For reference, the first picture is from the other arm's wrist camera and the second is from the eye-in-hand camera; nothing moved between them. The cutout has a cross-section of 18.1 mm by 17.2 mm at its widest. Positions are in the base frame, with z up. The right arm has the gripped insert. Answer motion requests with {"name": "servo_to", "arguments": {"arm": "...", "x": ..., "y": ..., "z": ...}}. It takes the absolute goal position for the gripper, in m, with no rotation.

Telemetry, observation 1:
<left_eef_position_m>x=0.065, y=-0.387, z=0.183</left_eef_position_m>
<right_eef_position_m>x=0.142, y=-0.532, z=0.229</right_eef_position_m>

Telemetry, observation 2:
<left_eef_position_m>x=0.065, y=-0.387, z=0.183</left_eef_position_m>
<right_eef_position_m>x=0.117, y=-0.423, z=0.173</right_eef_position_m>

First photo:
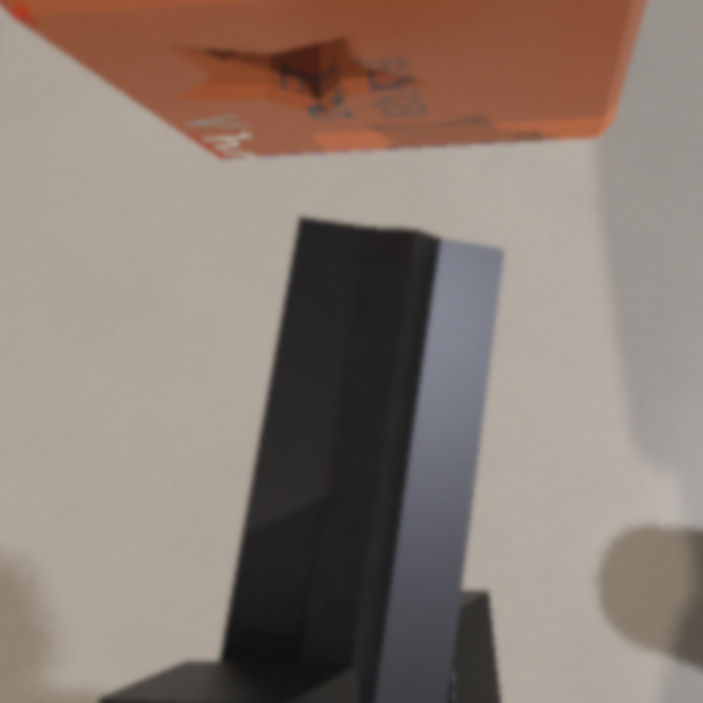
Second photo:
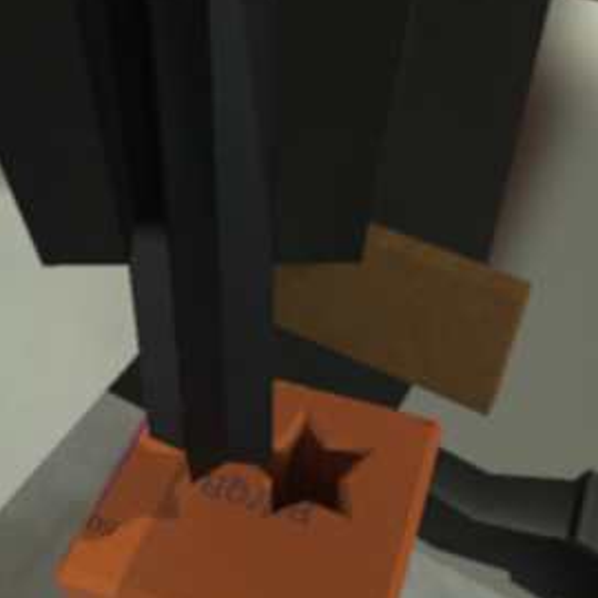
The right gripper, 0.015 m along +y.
{"name": "servo_to", "arguments": {"arm": "right", "x": 0.117, "y": -0.408, "z": 0.173}}
